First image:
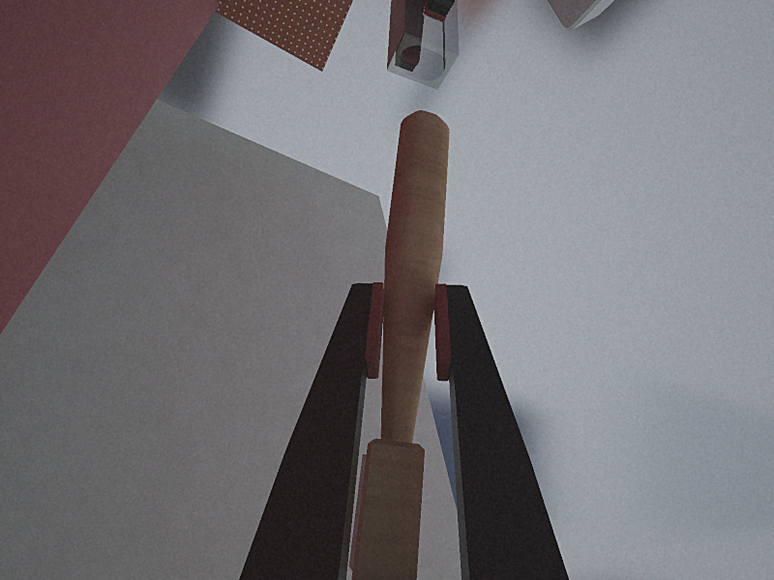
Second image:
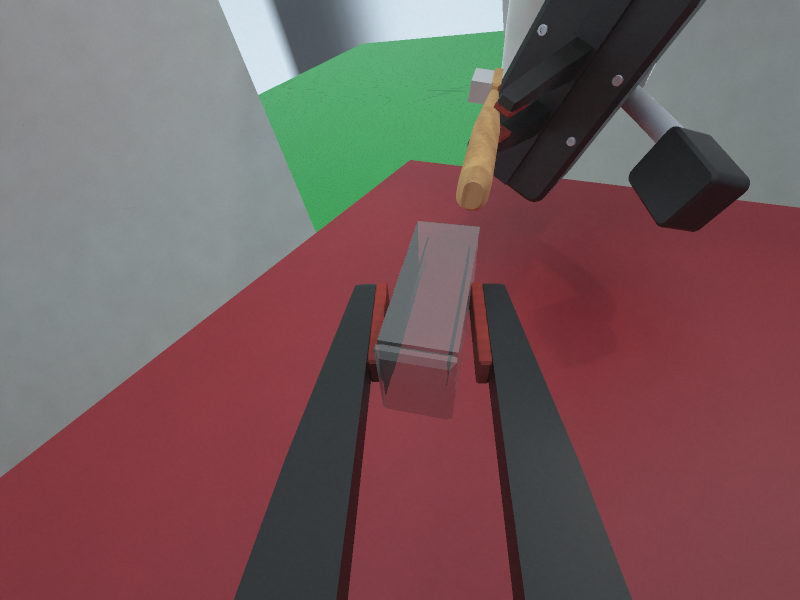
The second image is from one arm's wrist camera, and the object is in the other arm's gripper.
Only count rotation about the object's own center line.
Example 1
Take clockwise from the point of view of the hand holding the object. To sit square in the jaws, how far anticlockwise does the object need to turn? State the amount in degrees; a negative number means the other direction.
17
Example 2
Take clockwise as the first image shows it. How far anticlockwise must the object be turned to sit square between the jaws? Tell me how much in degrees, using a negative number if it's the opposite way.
17
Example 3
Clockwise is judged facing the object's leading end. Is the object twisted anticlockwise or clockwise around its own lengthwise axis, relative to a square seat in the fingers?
Anticlockwise
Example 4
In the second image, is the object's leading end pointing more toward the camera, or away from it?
Toward
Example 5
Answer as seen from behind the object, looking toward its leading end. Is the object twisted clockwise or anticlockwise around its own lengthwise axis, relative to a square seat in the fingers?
Clockwise
